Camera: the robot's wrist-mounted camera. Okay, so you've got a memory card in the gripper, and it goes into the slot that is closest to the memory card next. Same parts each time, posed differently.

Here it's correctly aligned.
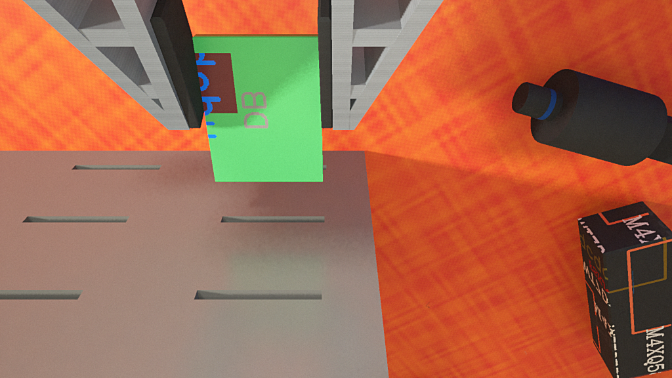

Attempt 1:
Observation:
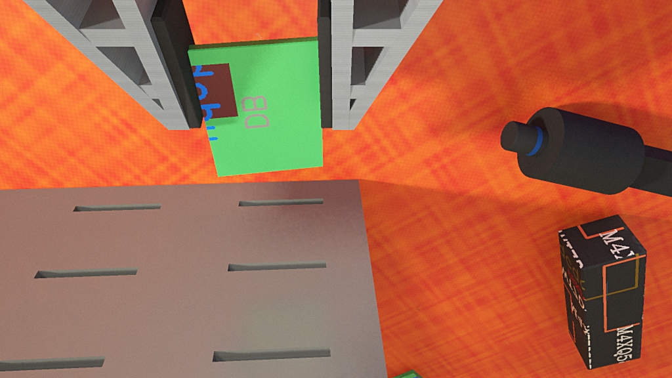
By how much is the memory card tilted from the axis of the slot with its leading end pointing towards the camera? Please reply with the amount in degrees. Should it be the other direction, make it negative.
-8.0

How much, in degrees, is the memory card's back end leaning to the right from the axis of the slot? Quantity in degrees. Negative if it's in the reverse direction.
-1.2
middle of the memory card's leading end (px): (270, 169)
